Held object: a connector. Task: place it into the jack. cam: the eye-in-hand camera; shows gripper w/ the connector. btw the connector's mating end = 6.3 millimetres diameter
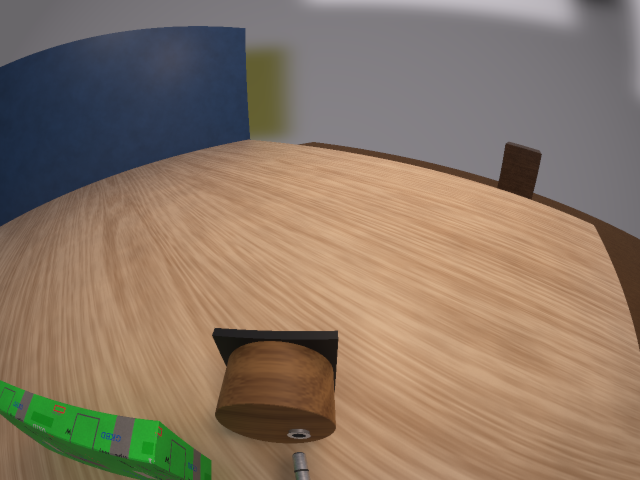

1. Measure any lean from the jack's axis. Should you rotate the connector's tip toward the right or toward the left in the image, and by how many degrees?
Toward the right, 9.5°
